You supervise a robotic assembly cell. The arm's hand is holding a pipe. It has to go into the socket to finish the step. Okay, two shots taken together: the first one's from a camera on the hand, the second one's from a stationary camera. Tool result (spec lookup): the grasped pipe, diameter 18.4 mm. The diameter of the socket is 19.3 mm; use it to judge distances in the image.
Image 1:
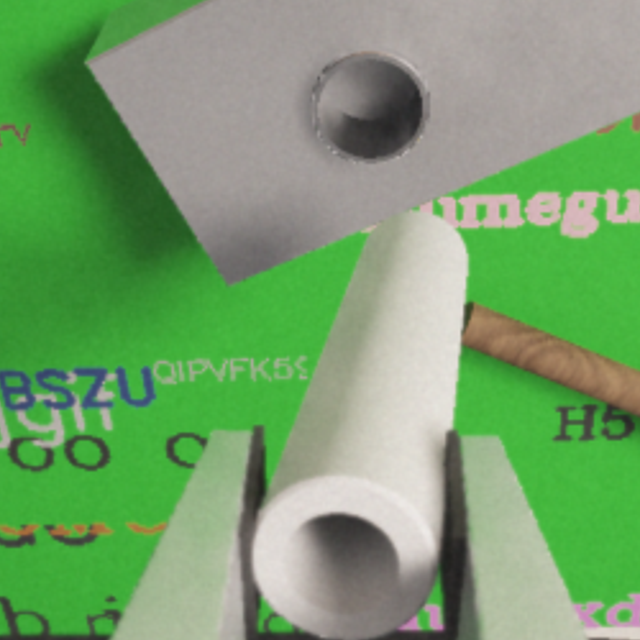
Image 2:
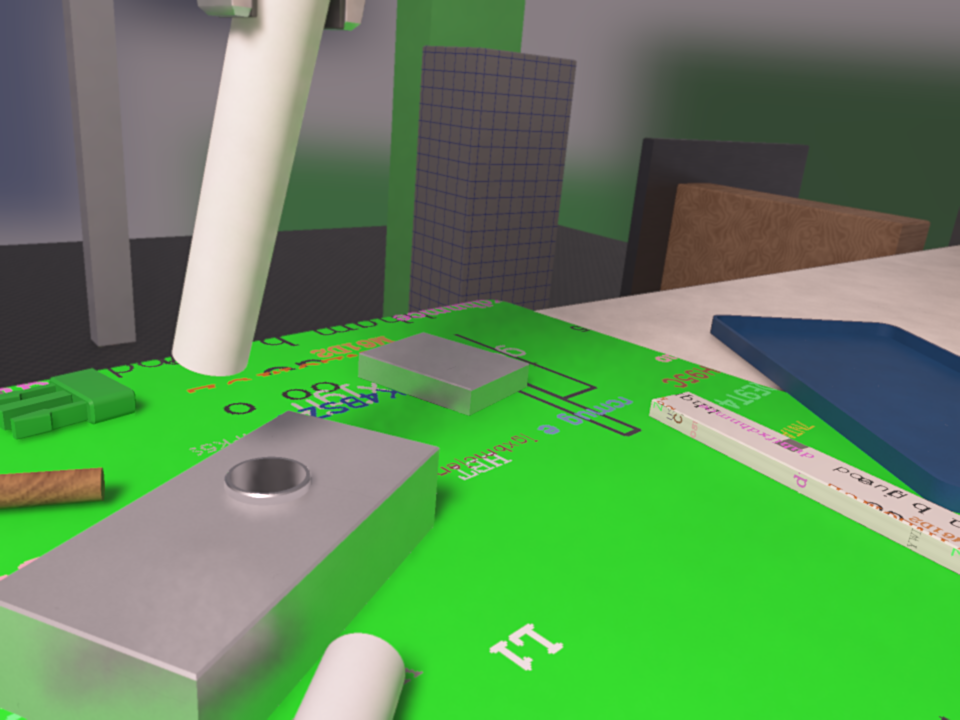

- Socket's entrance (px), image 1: [370, 110]
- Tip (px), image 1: [414, 263]
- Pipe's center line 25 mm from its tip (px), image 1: [402, 310]
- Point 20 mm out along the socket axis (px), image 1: [370, 157]
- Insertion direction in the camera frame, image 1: [0.04, -0.62, 0.78]
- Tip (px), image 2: [210, 356]
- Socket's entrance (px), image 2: [268, 474]
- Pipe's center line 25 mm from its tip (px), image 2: [228, 269]
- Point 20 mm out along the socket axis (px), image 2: [268, 404]
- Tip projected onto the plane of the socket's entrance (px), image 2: [213, 460]
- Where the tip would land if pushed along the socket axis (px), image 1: [410, 185]
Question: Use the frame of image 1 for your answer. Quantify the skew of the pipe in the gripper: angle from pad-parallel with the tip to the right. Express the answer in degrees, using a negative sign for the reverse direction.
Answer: 6
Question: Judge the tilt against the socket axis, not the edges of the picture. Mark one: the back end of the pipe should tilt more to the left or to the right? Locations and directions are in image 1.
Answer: right
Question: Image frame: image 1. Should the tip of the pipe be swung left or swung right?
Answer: It should be swung left.
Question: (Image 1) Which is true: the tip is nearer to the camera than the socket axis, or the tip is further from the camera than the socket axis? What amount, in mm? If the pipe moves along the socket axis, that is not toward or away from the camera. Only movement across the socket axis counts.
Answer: Further, 15.5 mm
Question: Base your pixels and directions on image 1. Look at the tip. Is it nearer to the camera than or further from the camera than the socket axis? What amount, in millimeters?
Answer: Further, 15.5 mm
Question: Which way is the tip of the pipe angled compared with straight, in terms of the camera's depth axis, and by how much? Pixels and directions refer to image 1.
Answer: Away from the camera, 14°
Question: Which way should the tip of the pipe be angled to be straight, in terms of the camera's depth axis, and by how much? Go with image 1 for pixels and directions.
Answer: Toward the camera, 14°
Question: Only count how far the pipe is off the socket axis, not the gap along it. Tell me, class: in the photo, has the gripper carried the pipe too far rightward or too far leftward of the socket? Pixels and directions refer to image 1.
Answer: It has carried it too far rightward.
